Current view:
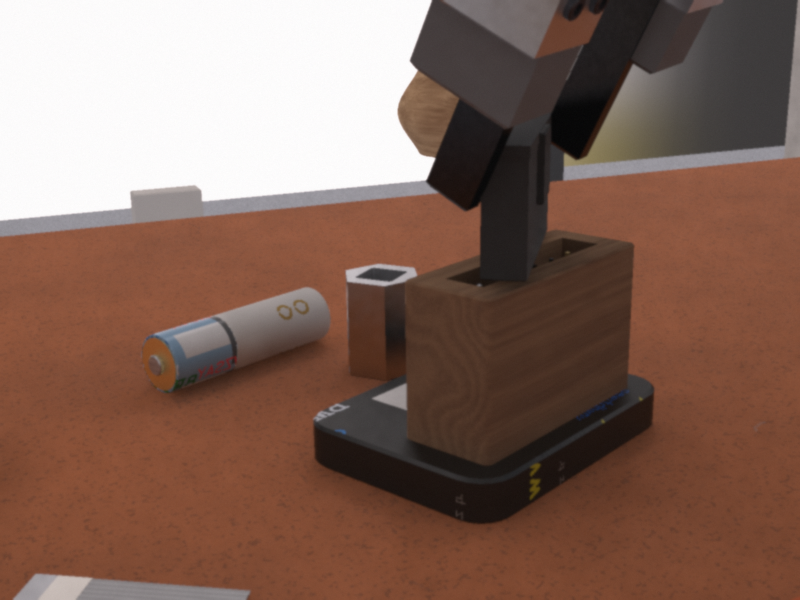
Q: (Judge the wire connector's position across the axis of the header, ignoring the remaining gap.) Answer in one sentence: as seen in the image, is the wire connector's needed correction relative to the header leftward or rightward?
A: Its needed correction is rightward.
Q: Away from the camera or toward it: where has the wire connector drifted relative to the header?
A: Away from it
